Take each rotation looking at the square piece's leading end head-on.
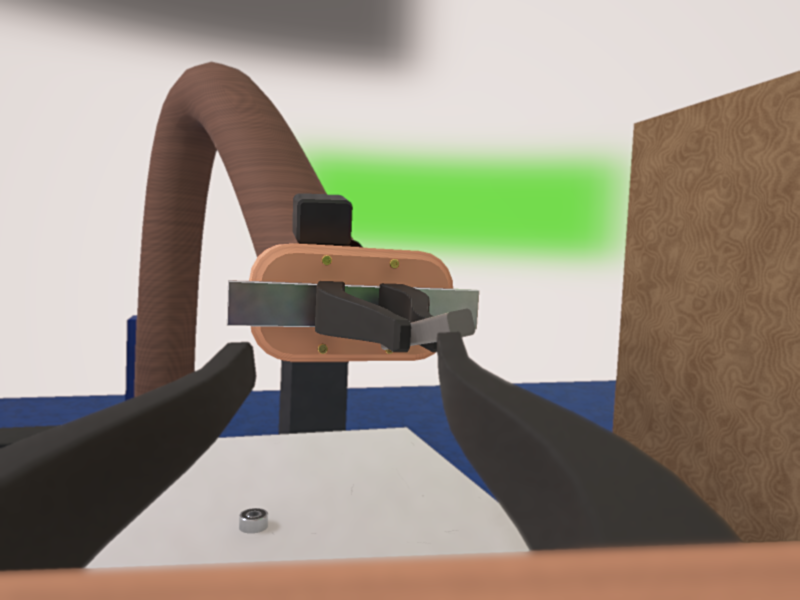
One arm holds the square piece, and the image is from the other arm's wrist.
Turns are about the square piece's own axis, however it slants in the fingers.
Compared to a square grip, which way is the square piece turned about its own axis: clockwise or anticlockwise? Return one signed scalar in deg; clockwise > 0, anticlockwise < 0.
-12
